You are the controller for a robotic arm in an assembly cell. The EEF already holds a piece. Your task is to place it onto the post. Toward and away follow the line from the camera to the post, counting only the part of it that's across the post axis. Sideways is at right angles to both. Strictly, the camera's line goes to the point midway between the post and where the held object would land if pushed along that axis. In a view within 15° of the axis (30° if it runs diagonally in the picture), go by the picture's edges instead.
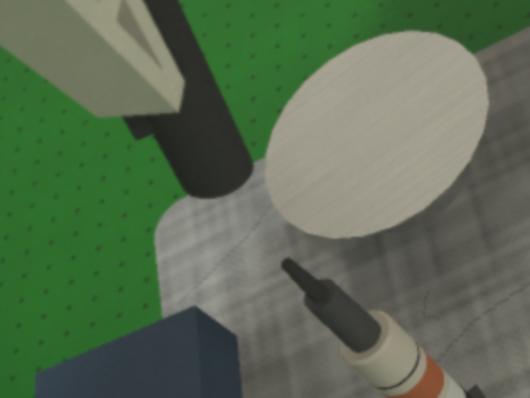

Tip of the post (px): (286, 262)
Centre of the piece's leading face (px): (218, 175)
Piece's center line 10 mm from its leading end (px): (189, 118)
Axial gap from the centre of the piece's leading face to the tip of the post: 23.8 mm
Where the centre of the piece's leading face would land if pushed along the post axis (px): (314, 268)

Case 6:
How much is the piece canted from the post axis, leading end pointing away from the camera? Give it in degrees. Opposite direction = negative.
+6

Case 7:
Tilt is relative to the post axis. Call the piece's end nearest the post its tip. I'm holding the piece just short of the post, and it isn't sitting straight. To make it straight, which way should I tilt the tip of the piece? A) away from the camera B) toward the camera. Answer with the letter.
B

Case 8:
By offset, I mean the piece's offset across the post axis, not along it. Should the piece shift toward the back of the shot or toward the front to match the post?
Toward the back

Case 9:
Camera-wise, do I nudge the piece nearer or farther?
farther
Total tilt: 17°
